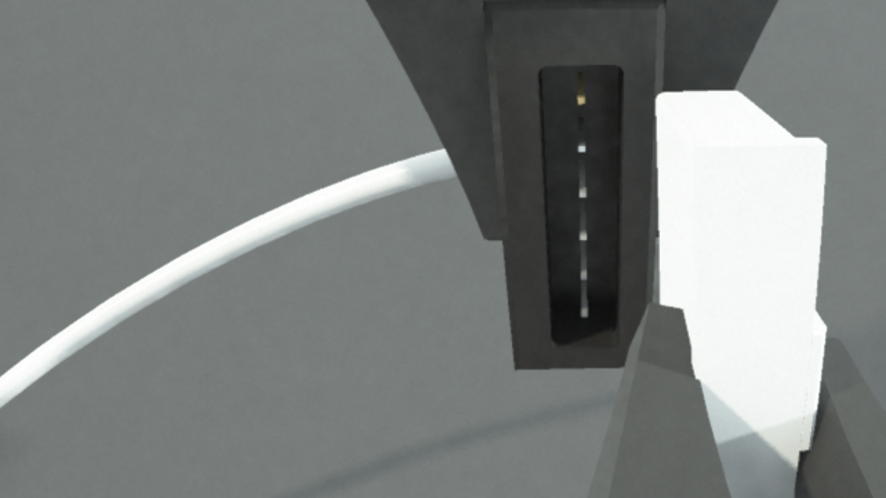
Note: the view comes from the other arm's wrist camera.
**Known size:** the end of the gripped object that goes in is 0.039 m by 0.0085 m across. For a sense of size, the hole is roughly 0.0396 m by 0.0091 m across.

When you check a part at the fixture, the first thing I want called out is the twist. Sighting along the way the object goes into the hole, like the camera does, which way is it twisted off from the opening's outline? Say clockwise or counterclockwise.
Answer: counterclockwise
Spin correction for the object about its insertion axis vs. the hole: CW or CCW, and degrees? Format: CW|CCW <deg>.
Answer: CW 2
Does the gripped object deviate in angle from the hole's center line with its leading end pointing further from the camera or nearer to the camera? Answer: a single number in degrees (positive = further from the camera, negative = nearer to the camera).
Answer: 12
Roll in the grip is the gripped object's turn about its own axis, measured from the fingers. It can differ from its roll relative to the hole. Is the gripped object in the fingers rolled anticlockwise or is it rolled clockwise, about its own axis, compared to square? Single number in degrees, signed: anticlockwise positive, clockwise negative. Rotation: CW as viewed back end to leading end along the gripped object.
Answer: 16
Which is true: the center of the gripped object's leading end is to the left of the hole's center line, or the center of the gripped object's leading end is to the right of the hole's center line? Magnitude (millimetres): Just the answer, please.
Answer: Right, 12.1 mm
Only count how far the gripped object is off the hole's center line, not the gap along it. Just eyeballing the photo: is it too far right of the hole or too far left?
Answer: It's too far right.
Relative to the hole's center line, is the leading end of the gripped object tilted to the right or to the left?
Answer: Left
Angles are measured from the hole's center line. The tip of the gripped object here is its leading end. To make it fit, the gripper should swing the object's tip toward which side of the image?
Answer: Right
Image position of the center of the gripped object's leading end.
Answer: [699, 273]
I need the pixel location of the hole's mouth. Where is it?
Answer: [583, 222]
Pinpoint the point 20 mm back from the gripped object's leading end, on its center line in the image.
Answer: [739, 370]
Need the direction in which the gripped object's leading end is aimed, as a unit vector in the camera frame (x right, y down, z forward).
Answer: [-0.04, -0.53, 0.85]
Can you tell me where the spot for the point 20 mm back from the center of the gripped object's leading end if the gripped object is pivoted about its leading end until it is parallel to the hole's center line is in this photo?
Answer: [728, 408]
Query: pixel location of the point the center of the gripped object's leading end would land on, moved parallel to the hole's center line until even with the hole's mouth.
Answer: [686, 215]
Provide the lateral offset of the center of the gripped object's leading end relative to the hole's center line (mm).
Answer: 12.1 mm
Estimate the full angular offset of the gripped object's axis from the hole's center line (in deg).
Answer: 12°
